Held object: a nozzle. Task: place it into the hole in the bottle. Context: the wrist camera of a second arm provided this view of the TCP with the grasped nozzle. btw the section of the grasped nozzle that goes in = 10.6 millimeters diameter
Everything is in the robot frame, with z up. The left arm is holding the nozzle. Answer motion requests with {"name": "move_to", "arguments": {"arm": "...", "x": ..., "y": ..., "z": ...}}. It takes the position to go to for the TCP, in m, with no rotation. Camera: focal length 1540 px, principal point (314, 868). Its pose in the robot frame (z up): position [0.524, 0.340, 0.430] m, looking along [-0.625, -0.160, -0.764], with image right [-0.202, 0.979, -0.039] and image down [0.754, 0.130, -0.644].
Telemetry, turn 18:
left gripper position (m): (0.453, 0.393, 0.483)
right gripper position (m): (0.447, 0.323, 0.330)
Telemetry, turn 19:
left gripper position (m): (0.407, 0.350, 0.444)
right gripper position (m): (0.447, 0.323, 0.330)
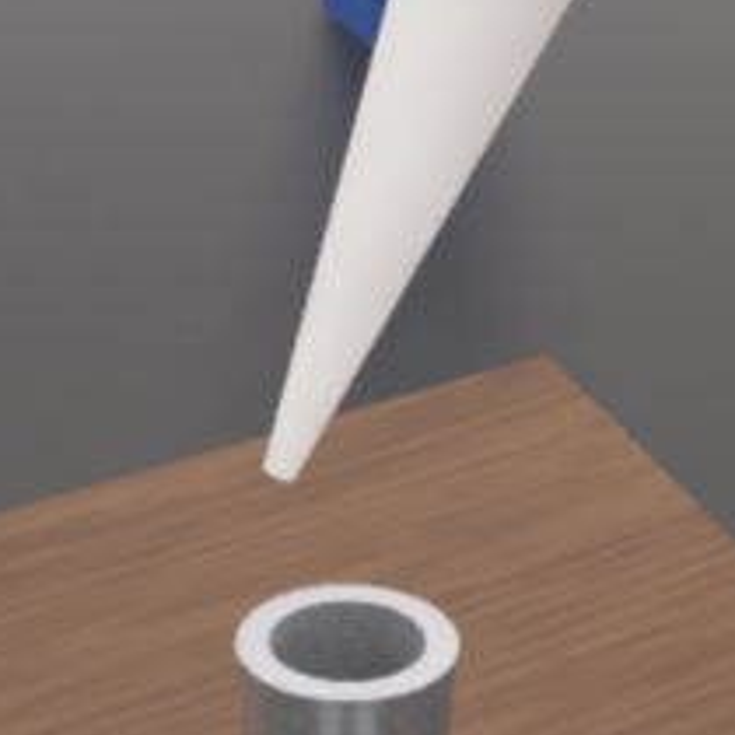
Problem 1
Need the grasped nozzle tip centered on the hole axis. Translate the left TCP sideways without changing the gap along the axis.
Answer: {"name": "move_to", "arguments": {"arm": "left", "x": 0.409, "y": 0.355, "z": 0.444}}
